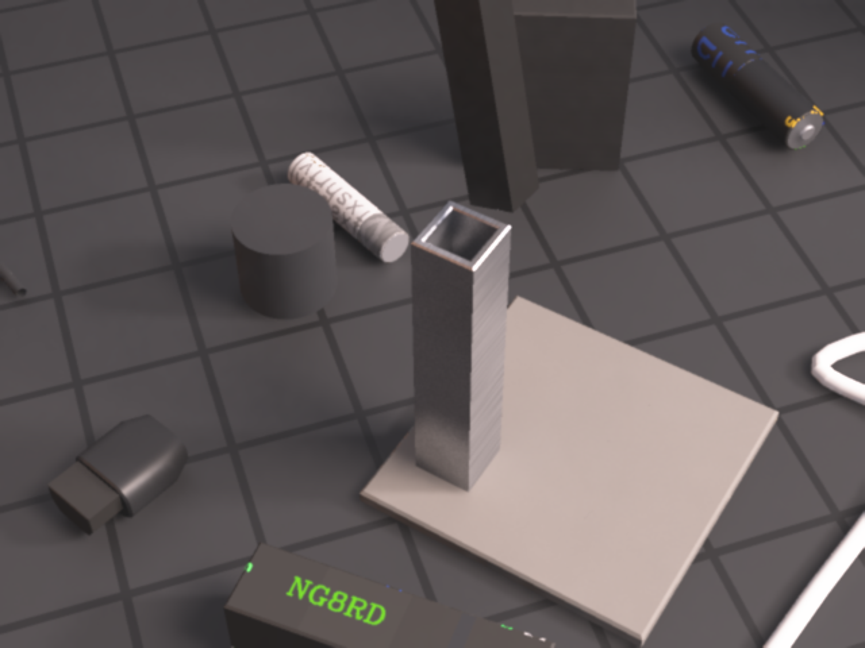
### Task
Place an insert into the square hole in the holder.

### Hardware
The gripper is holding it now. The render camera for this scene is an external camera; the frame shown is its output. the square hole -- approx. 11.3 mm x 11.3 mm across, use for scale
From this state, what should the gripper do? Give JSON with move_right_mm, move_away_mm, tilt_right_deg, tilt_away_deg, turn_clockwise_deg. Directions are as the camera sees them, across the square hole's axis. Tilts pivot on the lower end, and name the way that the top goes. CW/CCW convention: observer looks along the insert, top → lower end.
{"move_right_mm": -8.9, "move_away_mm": -3.3, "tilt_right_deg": 10, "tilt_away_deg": -14, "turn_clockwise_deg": -1}
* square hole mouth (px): (461, 233)
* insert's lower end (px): (504, 197)
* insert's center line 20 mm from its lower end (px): (490, 110)
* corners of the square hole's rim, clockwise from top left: (452, 207), (498, 227), (470, 260), (423, 239)
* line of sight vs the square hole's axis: 45.0°
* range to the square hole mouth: 31.6 cm
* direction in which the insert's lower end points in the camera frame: [0.17, 0.82, 0.55]
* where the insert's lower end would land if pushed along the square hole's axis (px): (503, 223)
